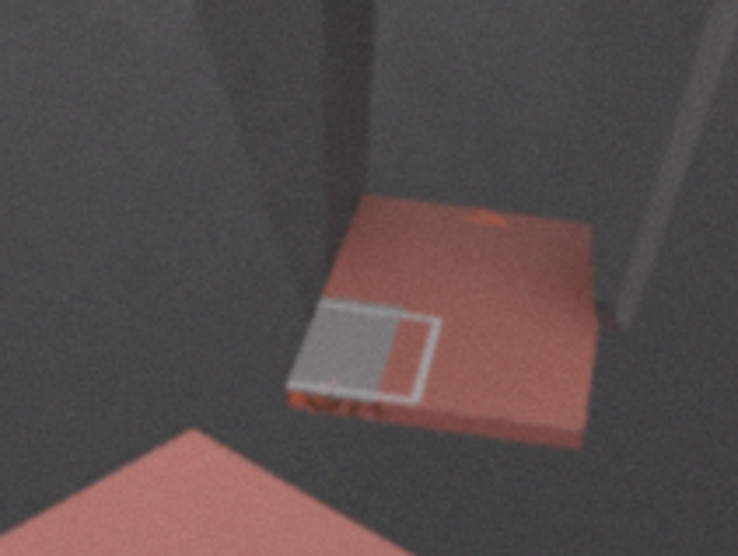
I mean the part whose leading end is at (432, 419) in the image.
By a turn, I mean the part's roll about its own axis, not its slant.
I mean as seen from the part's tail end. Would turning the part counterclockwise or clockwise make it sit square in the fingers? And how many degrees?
Clockwise, 12°
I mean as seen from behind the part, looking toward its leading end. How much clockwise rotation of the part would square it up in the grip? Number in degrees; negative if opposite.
12
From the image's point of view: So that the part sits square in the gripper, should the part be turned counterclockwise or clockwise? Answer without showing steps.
Counterclockwise
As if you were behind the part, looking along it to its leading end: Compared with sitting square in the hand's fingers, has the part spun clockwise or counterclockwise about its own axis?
Counterclockwise
